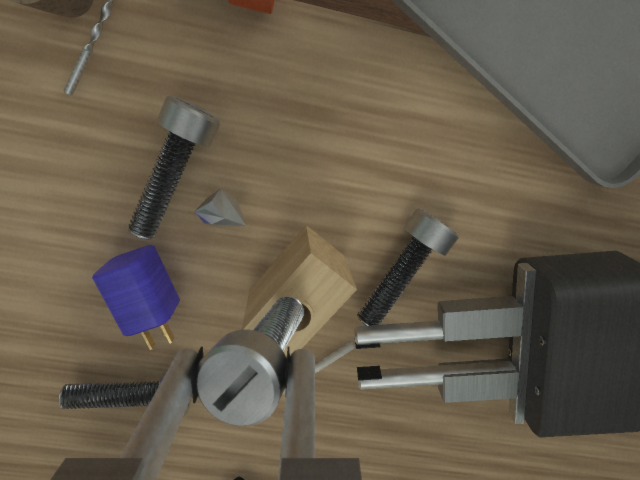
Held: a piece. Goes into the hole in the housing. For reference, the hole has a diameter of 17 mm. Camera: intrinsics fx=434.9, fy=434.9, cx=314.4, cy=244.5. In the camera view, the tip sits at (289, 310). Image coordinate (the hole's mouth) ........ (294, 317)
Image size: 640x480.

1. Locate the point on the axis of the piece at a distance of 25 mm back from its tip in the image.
(276, 328)
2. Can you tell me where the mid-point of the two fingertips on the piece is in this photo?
(246, 362)
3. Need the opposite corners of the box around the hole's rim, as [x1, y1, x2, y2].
[278, 302, 311, 331]
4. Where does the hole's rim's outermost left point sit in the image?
(278, 317)
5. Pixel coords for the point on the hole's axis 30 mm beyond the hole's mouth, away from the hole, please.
(296, 347)
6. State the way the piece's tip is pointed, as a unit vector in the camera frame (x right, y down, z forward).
[0.18, -0.19, 0.96]
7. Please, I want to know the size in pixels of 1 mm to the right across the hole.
1.9
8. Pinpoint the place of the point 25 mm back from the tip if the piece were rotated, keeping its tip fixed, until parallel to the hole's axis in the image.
(289, 334)
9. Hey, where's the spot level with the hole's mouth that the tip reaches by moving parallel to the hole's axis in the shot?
(289, 306)
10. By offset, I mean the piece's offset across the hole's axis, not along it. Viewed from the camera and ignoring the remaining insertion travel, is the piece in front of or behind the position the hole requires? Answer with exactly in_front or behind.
in_front
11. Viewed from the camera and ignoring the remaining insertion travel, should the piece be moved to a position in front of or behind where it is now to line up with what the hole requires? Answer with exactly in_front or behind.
behind
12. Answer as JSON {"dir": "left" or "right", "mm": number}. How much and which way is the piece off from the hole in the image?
{"dir": "left", "mm": 2.8}
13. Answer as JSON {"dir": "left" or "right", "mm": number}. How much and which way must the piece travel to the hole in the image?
{"dir": "right", "mm": 2.8}
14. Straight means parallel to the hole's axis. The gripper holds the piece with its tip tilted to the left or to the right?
The tip is tilted to the right.
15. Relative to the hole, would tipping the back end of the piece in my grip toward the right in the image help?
Yes
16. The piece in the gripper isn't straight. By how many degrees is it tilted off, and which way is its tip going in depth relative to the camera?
7°, tip away from the camera
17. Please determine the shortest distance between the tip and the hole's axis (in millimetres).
7.0
